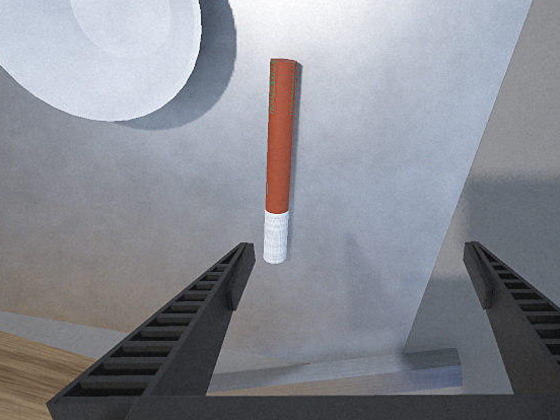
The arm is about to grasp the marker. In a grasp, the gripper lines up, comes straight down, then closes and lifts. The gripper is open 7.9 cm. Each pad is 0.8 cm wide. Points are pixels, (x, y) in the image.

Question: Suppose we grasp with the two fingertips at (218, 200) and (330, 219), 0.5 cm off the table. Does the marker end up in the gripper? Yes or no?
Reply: Yes
